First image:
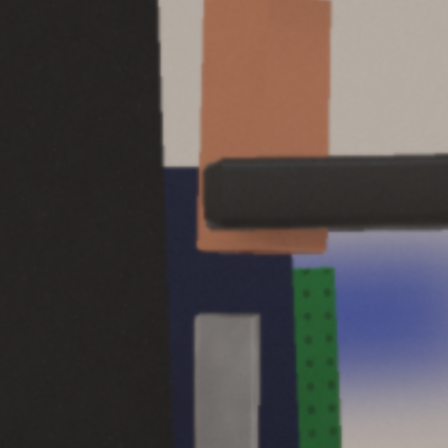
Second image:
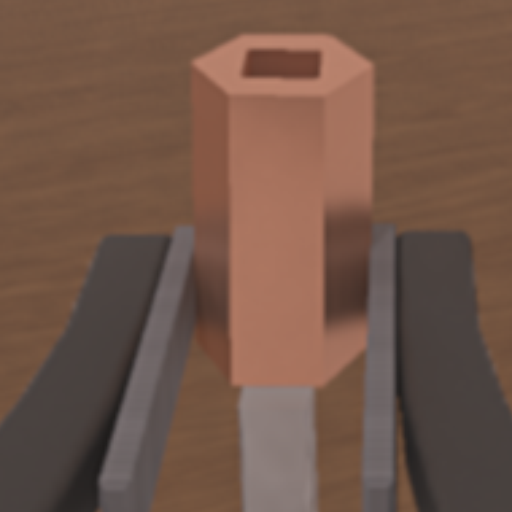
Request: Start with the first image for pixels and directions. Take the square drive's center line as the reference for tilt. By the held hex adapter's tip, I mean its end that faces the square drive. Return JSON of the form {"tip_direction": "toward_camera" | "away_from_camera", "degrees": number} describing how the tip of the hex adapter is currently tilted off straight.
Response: {"tip_direction": "toward_camera", "degrees": 2}
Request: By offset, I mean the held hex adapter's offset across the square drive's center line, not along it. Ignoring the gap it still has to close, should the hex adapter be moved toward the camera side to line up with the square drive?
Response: Yes
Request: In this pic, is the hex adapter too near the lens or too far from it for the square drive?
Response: Too far
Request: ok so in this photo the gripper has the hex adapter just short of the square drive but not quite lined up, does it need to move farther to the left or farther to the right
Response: farther to the left
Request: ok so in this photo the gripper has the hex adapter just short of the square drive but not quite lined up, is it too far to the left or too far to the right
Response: too far to the right
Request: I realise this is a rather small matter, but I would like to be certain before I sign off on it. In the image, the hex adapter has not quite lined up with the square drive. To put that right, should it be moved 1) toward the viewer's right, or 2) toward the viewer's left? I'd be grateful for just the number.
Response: 2
